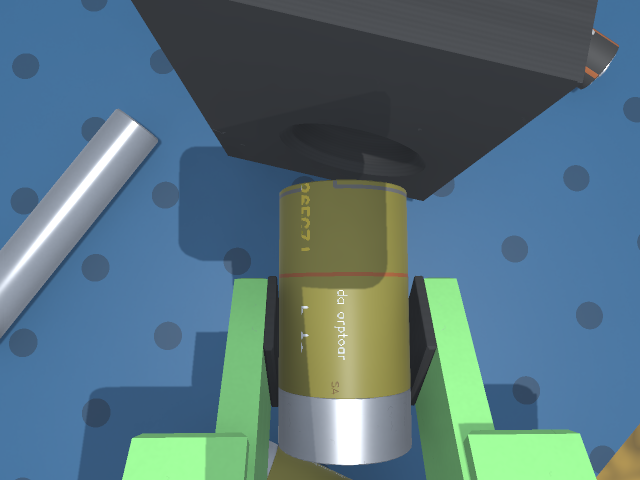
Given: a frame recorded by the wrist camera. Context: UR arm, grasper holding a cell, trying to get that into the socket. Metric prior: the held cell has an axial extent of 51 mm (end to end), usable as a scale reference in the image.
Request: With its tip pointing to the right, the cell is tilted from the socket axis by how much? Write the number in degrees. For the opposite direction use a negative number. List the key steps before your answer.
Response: Tip at (342, 192)
50 mm back along its center line: (344, 443)
If it were straight, that would be at (286, 436)
The difference has a component of 58.3 px to the right
At about 5.1 px/mm, that's 58.3 / 5.1 = 11.4 mm
Its back end leans asin(11.4 / 50) = 13° that way, so its tip points to the left
Final answer: -13
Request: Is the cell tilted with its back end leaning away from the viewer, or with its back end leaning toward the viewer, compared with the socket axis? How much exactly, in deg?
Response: 0°
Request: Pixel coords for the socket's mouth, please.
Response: (351, 152)
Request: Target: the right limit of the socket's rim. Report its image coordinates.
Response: (414, 167)
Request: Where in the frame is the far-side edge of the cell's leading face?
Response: (340, 203)
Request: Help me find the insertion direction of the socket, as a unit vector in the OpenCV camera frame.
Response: [0.23, -0.97, 0.09]
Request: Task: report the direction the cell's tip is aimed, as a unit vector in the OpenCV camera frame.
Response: [0.00, -0.99, 0.10]
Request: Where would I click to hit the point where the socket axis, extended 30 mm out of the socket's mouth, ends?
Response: (319, 294)
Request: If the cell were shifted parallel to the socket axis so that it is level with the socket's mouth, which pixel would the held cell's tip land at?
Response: (351, 153)
